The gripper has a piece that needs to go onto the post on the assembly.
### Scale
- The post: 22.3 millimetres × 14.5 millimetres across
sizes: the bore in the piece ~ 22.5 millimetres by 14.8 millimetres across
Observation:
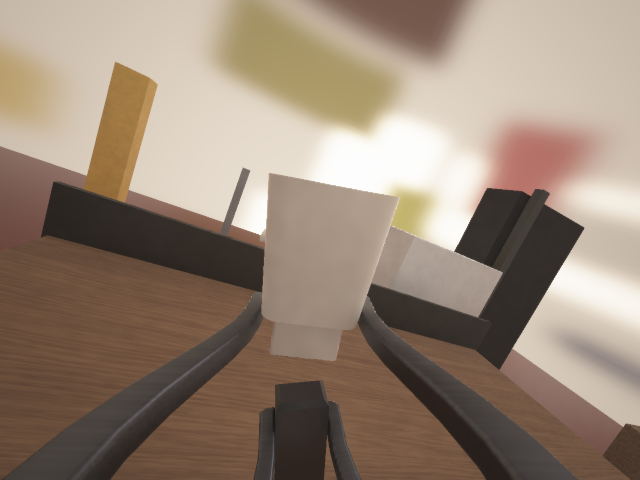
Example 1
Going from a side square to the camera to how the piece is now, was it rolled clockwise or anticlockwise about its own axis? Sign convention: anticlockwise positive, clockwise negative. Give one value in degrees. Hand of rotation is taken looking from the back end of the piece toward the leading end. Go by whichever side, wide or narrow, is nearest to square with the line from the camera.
8
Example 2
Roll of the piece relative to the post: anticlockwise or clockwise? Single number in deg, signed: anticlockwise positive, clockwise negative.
-5
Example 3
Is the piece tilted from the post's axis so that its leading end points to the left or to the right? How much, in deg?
8 degrees left
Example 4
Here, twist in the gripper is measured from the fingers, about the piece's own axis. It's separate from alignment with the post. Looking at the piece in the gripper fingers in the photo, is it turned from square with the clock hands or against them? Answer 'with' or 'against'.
against
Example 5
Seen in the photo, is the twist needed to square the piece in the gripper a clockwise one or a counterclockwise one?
It's a clockwise twist.
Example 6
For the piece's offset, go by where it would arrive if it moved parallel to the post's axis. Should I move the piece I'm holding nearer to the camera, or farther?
I should move it nearer.
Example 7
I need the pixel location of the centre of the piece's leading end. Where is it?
(302, 343)
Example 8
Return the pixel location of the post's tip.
(301, 391)
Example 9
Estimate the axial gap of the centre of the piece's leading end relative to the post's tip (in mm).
21.9
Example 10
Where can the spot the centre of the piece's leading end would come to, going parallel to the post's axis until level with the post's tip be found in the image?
(300, 386)
